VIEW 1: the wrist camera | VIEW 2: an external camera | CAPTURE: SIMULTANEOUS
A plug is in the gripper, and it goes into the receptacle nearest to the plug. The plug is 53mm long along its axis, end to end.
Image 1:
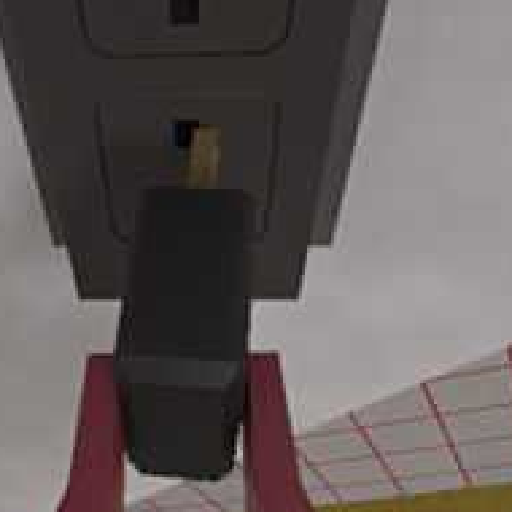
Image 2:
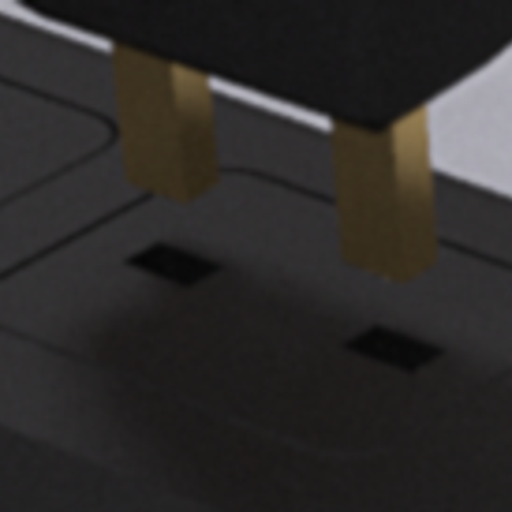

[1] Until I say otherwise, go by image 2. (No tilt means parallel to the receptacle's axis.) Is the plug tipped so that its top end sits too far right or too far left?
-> left

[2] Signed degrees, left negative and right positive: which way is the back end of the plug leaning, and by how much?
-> -3°

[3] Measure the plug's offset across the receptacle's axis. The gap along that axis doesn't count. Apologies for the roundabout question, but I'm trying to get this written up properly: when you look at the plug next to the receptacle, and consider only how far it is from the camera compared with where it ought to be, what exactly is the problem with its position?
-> It's too far from the camera

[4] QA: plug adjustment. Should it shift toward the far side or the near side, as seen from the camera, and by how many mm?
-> Near side, 4.4 mm

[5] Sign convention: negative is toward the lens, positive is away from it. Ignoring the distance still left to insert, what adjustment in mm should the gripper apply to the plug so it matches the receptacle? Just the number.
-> -4.4

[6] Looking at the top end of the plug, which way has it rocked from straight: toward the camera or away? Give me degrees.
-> Toward the camera, 2°
